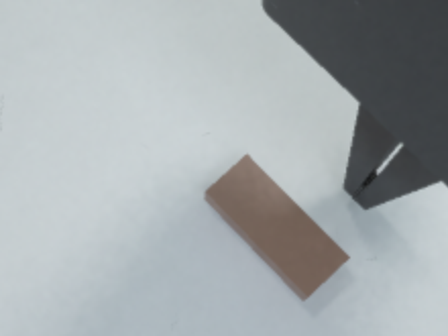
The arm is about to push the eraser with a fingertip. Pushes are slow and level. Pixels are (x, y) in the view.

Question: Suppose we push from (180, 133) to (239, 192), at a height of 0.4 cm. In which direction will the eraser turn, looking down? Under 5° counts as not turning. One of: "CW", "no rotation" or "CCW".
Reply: no rotation
